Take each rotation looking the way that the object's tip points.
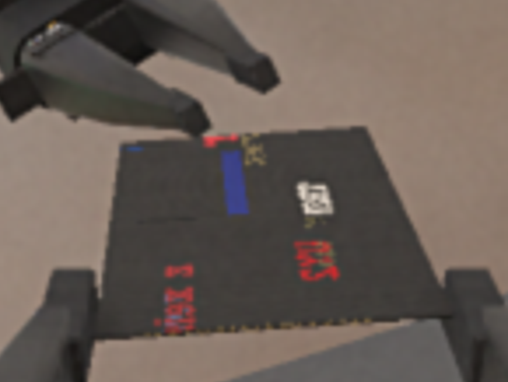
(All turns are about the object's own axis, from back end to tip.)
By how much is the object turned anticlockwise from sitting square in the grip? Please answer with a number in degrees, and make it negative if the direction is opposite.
3
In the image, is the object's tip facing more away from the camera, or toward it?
Away
